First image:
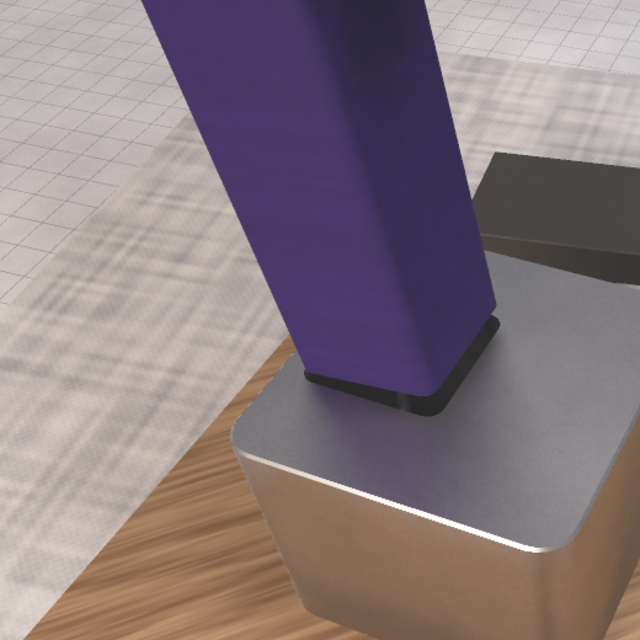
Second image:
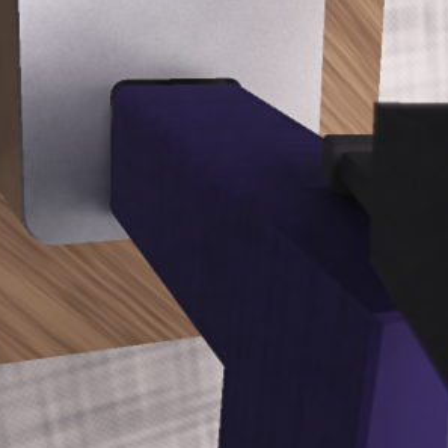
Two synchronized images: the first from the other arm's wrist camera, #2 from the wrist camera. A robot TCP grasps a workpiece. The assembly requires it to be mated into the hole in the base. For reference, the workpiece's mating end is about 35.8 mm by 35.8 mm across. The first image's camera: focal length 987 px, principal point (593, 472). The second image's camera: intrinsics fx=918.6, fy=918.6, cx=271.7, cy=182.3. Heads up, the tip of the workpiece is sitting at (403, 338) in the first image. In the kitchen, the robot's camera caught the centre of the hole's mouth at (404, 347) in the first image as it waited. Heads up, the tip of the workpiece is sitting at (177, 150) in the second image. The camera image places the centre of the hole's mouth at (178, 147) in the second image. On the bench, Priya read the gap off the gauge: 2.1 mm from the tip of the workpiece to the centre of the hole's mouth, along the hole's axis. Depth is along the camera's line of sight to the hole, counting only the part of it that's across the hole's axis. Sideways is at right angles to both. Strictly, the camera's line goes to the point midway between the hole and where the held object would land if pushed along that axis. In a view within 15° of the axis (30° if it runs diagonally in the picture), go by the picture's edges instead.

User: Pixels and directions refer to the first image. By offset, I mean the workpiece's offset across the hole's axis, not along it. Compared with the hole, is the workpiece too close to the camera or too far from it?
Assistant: Too far
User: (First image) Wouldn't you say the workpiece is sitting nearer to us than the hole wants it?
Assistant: No
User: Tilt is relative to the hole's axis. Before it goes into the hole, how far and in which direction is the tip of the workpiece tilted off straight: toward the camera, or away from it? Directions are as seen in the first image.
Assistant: 4.2° toward the camera
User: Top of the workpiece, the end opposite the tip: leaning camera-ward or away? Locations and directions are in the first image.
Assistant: Away
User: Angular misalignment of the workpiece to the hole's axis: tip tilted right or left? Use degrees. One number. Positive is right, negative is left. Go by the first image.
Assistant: +5.4
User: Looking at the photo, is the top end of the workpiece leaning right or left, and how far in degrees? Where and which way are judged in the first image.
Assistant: Left, 5.4°
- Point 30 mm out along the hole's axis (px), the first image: (382, 245)
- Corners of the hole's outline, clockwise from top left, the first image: (375, 283), (505, 318), (436, 420), (297, 378)
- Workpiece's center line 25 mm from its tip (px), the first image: (374, 250)
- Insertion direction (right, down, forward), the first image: [0.01, 0.63, 0.77]
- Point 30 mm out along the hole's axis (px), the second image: (219, 169)
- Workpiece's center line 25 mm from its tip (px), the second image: (210, 180)
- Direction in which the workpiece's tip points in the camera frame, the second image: [-0.41, -0.33, 0.85]
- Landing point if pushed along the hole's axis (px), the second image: (174, 148)
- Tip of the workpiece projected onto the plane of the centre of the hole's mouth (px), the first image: (404, 344)
